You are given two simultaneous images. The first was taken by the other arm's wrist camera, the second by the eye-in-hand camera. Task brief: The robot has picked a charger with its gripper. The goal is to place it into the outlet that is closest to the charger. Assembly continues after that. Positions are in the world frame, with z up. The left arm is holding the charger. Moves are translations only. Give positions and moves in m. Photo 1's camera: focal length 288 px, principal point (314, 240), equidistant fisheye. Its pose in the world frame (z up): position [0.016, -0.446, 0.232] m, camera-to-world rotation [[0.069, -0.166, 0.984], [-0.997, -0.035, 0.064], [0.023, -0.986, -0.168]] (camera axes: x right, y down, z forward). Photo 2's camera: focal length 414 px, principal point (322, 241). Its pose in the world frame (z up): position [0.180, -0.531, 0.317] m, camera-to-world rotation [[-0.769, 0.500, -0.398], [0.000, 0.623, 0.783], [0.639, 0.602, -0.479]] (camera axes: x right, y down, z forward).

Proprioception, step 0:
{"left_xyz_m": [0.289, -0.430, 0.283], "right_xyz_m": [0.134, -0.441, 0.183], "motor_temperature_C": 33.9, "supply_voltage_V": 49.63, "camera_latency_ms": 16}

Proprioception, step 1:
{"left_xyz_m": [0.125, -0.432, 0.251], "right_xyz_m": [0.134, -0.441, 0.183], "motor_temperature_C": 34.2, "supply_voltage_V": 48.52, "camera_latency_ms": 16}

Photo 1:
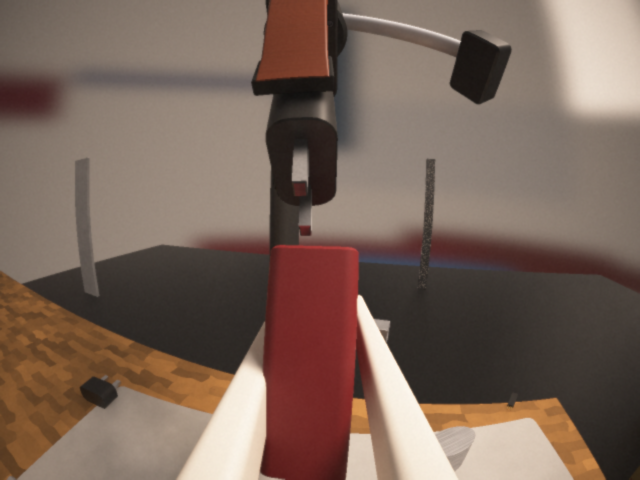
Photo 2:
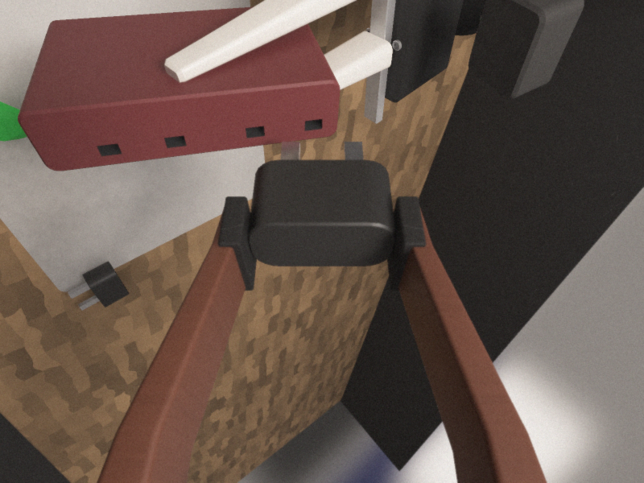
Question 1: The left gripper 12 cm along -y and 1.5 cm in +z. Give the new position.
[0.125, -0.552, 0.266]
